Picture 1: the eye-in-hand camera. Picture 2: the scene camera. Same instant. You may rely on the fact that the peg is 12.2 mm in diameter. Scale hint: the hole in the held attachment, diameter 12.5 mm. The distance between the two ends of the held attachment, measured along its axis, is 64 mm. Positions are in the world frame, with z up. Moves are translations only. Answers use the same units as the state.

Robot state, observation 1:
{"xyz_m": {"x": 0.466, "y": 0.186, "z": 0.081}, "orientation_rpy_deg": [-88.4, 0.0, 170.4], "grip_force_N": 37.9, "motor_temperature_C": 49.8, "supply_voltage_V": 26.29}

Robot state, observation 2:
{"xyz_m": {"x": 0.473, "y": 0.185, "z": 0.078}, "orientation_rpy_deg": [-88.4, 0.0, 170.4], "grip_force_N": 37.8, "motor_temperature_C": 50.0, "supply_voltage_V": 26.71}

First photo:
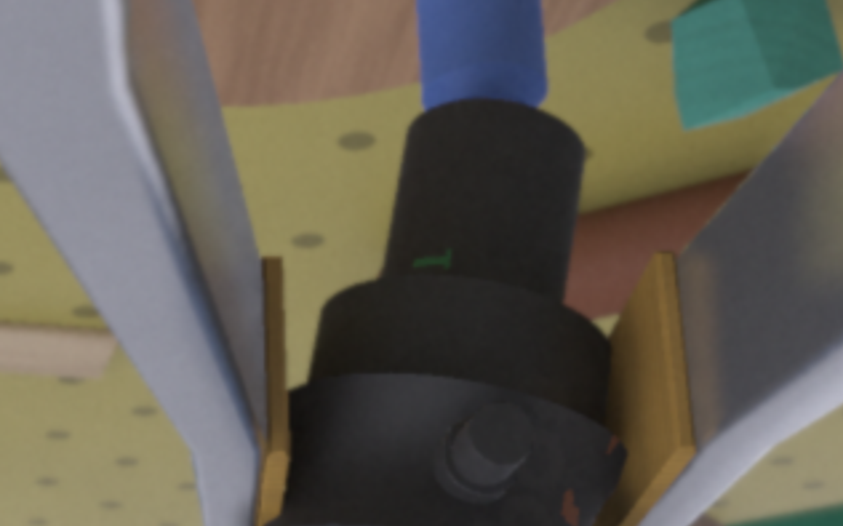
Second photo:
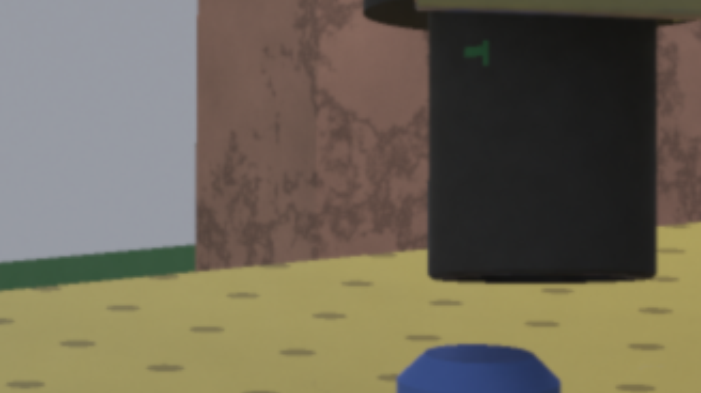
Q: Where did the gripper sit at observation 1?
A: {"x": 0.466, "y": 0.186, "z": 0.081}

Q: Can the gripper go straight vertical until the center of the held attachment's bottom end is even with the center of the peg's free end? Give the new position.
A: {"x": 0.473, "y": 0.185, "z": 0.072}

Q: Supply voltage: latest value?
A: 26.71 V
